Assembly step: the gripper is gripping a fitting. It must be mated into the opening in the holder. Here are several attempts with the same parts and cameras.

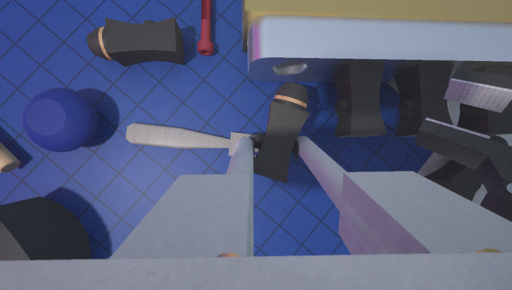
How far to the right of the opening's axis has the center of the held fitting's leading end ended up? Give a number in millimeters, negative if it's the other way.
4.0
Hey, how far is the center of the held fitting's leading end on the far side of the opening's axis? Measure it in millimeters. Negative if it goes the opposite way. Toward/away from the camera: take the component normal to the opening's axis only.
-3.7
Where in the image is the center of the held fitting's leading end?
(295, 86)
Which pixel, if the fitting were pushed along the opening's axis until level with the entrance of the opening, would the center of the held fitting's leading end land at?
(295, 66)

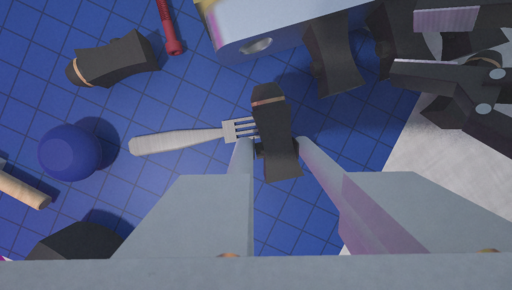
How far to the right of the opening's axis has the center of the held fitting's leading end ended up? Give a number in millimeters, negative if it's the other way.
-1.2
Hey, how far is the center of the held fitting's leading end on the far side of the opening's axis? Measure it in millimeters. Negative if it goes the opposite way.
-10.1
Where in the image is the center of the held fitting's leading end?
(264, 84)
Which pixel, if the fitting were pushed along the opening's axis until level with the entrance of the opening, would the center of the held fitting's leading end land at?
(252, 41)

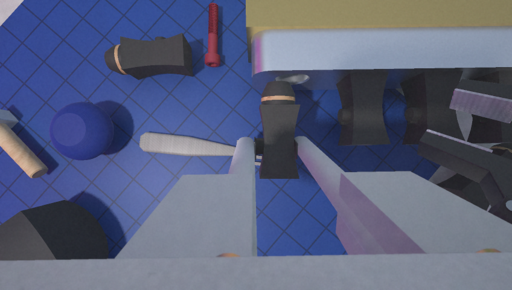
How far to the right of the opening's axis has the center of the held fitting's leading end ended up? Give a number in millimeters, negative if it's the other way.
-8.9
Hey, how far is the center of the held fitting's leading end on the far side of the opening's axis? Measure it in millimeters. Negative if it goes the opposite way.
-8.5
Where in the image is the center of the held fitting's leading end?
(278, 83)
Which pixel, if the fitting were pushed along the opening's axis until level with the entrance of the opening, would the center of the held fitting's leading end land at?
(278, 76)

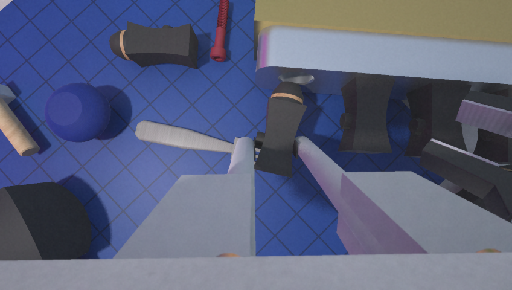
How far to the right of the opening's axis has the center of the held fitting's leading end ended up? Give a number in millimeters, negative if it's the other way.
-3.6
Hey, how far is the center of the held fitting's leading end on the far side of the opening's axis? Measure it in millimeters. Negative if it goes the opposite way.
2.7
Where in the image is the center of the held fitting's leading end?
(289, 86)
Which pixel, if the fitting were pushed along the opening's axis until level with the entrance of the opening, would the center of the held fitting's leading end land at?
(290, 80)

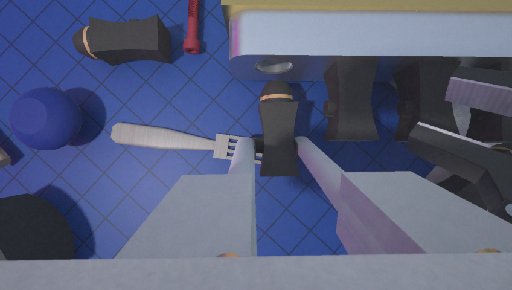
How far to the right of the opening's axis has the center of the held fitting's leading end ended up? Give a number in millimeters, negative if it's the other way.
2.0
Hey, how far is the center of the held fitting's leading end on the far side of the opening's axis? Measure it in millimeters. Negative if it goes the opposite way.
10.2
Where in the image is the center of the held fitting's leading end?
(276, 83)
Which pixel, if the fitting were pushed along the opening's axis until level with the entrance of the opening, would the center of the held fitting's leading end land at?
(276, 72)

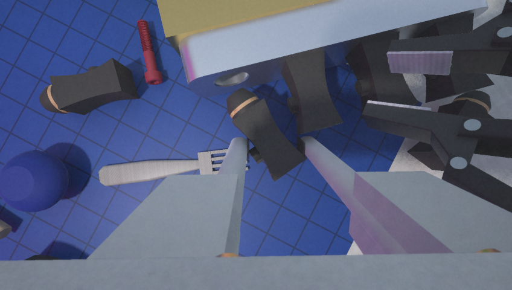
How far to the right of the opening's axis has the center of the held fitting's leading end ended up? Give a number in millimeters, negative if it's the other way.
0.1
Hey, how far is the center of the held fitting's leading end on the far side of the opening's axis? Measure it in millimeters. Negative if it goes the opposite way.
2.8
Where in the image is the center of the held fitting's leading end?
(235, 94)
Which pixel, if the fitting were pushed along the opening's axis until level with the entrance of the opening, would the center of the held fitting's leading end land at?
(231, 81)

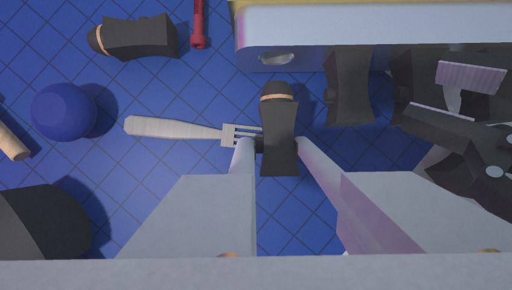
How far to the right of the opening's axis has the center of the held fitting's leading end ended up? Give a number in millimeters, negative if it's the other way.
0.0
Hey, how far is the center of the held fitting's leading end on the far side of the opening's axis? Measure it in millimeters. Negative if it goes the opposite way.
0.0
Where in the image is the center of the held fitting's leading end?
(276, 83)
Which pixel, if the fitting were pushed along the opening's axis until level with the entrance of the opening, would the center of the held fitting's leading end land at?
(275, 58)

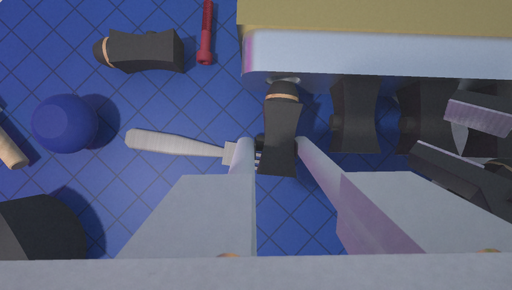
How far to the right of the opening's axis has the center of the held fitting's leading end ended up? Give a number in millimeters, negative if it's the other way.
0.5
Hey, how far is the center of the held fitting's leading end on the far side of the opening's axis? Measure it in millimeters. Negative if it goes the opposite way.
2.3
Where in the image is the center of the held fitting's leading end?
(283, 84)
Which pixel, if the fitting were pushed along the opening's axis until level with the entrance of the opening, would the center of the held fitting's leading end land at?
(283, 82)
